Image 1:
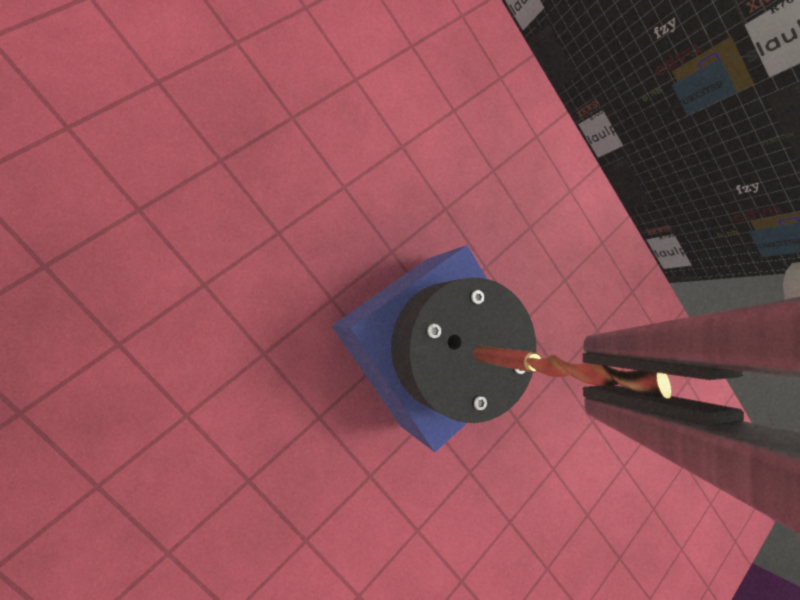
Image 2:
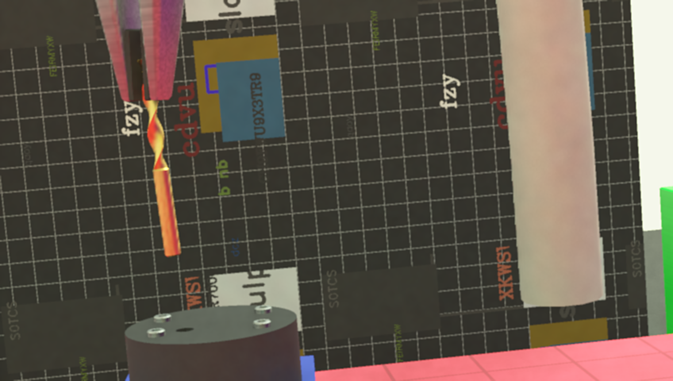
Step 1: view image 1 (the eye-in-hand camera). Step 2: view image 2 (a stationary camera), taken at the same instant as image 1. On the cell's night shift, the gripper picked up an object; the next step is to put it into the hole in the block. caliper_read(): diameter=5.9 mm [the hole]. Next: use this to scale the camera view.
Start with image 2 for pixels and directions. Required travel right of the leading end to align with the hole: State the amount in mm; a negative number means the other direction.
1
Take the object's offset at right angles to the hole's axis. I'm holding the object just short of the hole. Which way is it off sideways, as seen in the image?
Left.
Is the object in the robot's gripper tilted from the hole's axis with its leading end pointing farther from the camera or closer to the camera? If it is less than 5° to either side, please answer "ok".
ok
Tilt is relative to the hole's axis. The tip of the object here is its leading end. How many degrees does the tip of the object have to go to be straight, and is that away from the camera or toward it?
2°, toward the camera
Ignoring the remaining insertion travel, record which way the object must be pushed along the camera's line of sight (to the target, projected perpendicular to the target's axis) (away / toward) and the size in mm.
Away, 5 mm
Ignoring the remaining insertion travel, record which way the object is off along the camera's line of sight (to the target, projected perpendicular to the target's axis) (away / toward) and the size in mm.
Toward, 5 mm
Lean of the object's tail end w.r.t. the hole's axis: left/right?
left
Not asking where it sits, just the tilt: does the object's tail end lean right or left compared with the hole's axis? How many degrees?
left, 3°
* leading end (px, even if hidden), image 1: (479, 353)
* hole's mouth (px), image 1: (454, 342)
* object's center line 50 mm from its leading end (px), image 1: (607, 374)
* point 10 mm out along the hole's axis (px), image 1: (468, 343)
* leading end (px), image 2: (173, 255)
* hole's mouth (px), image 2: (184, 329)
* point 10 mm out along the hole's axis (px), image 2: (181, 298)
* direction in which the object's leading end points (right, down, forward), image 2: [0.12, 0.98, 0.16]
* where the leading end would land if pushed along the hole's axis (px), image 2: (180, 333)
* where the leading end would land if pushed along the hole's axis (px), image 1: (443, 347)
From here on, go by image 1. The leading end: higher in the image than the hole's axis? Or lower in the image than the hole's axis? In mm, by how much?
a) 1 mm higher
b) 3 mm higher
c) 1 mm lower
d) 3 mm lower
d
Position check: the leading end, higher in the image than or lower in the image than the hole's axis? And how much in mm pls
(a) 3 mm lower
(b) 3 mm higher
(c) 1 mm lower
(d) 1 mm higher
a
